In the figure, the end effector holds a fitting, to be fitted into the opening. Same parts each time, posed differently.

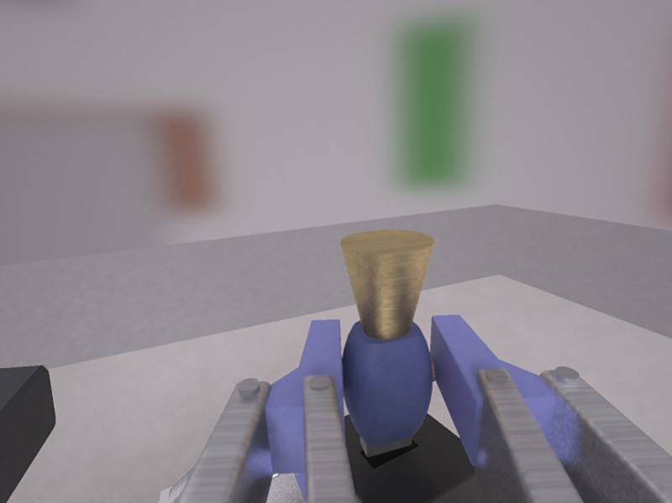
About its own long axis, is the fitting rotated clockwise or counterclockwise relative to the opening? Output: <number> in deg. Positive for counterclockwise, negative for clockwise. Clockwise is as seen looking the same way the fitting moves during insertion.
-12
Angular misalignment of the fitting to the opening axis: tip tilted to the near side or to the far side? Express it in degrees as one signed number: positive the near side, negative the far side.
-6
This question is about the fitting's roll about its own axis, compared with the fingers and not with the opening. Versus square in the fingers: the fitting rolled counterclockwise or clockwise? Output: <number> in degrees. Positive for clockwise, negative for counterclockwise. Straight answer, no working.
-16
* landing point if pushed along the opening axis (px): [385, 445]

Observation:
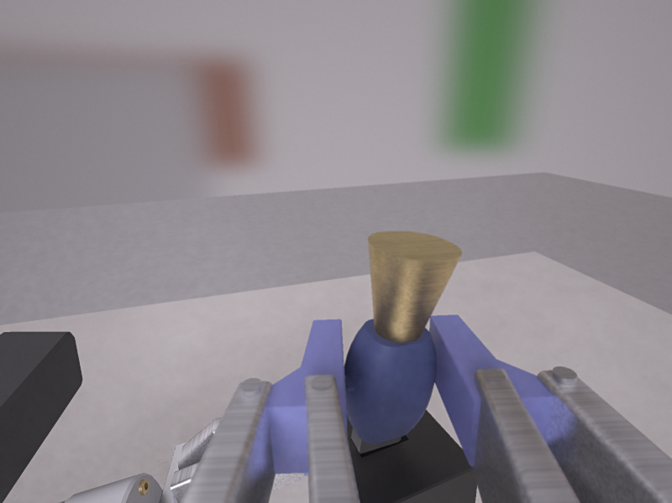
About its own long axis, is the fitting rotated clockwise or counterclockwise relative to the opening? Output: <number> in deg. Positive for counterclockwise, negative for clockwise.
2
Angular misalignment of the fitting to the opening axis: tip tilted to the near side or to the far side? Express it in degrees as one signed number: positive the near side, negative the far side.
-2
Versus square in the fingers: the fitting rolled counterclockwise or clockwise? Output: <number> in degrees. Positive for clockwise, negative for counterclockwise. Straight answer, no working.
-23
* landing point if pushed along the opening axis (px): [375, 443]
